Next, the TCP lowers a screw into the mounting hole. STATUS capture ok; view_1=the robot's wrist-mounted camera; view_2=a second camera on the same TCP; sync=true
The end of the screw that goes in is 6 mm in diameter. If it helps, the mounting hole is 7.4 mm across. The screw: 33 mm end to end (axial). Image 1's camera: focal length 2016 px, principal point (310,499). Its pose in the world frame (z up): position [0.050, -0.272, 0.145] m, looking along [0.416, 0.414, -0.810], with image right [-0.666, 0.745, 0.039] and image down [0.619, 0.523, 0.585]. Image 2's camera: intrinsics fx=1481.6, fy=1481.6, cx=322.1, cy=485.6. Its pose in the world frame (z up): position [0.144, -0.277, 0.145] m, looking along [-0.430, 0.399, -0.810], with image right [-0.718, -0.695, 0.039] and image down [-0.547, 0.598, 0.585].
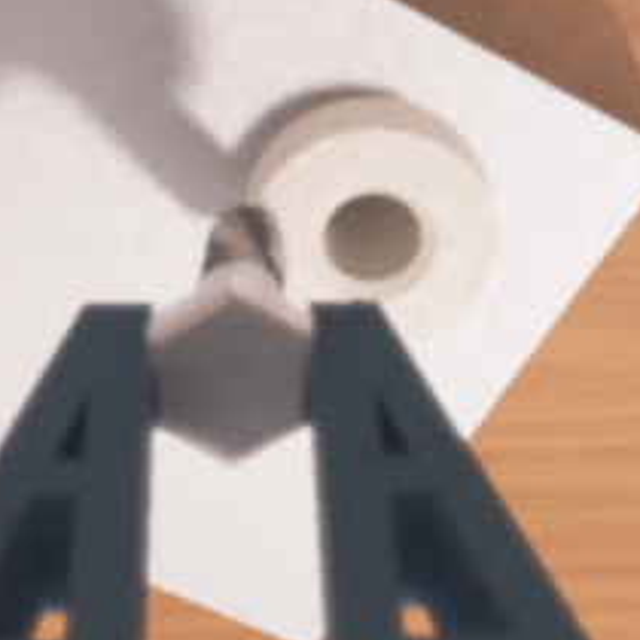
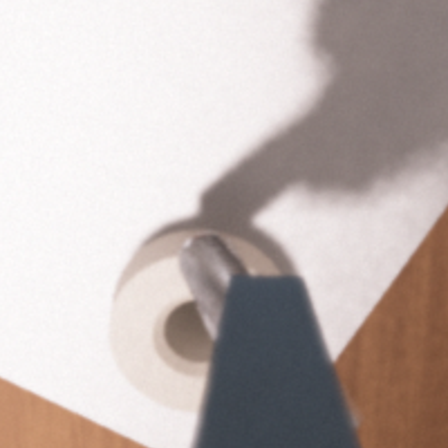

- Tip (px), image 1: (247,243)
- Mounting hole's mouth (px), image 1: (373,245)
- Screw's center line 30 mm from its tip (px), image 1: (231,369)
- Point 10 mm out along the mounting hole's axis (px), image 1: (382,315)
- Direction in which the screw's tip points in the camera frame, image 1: [0.00, -0.36, 0.93]
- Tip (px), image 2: (207,258)
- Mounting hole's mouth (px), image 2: (199,336)
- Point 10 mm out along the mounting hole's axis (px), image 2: (196,390)
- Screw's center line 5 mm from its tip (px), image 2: (219,281)
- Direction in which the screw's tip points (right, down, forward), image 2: [-0.29, -0.54, 0.79]
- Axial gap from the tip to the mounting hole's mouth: 0.8 mm
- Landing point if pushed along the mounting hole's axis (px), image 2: (207,254)
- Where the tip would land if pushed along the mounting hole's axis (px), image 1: (247,237)
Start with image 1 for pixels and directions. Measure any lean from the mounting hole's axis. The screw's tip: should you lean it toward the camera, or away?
toward
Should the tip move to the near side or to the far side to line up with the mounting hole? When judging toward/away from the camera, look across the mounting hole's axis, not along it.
Far side
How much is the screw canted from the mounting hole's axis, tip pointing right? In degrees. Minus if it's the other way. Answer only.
1
